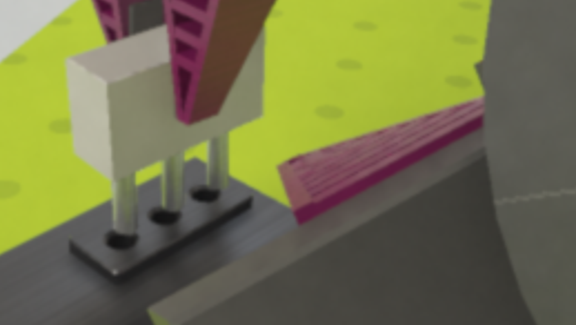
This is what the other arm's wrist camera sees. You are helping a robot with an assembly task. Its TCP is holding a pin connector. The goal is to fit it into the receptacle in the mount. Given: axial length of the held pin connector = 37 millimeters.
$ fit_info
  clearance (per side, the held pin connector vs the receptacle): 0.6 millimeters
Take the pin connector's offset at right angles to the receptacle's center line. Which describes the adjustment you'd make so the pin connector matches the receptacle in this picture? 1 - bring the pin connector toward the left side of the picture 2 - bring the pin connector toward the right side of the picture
1

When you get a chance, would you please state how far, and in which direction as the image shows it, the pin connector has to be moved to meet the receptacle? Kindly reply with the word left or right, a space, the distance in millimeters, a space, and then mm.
left 1.9 mm

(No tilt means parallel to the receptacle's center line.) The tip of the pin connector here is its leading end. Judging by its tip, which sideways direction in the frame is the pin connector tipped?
Right

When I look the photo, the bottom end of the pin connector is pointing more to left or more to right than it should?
right

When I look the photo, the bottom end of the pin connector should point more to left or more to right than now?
left

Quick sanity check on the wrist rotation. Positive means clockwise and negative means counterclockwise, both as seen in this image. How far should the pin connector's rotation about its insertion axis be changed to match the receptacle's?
-6°

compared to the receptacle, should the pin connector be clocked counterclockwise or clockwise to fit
counterclockwise
